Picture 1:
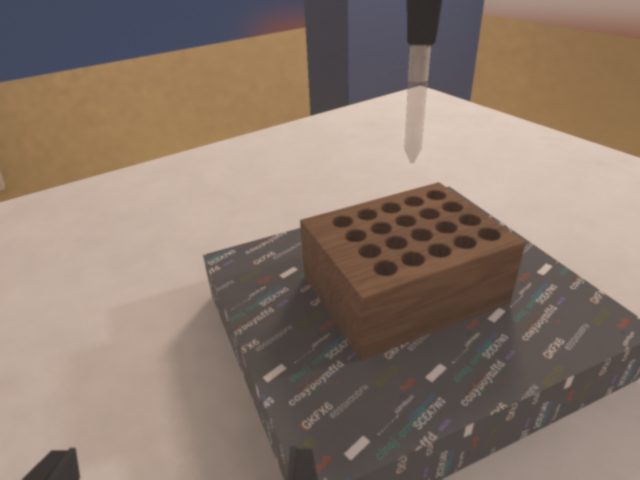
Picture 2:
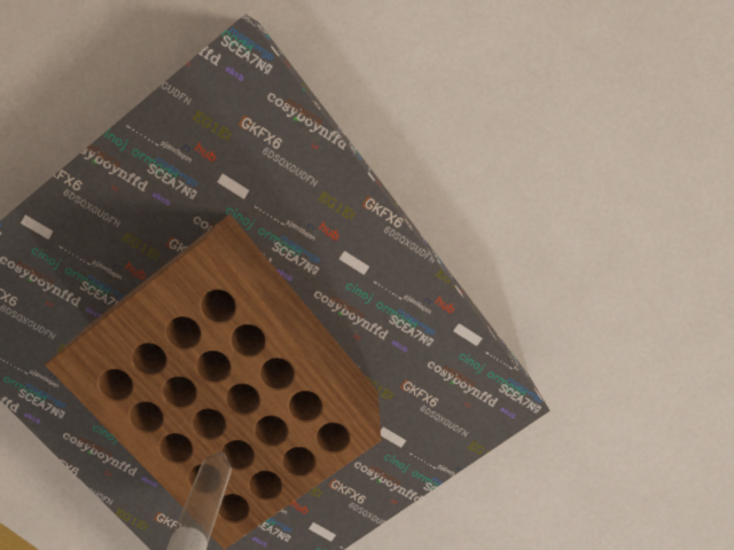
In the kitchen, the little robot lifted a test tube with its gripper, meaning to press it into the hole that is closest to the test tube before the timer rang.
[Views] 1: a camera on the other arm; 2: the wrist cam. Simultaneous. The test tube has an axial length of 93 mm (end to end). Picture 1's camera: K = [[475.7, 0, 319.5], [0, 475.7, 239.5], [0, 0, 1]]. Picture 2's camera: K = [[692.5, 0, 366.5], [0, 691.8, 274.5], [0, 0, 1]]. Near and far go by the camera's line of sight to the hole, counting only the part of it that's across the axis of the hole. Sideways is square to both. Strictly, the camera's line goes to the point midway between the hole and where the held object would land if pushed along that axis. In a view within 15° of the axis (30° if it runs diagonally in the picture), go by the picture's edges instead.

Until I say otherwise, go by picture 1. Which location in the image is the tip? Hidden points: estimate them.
x=411, y=162
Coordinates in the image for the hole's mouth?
x=405, y=220
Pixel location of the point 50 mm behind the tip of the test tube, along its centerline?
x=418, y=70
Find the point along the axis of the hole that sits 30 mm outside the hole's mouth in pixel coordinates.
x=408, y=176
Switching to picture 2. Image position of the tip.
x=221, y=454
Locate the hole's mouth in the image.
x=242, y=399
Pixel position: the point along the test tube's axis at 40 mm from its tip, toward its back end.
x=193, y=529
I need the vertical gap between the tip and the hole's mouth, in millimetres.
39.1 mm
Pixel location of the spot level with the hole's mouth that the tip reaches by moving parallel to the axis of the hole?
x=240, y=402
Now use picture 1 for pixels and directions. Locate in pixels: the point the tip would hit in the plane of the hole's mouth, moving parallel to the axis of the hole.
x=407, y=221
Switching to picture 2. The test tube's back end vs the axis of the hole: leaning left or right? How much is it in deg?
0°
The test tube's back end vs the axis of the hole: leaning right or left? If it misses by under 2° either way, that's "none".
none
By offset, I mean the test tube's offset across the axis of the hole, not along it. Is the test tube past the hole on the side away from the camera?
Yes
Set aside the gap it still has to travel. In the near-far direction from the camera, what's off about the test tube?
It's too far from the camera.
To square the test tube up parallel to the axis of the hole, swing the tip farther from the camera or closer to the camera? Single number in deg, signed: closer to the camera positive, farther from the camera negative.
0
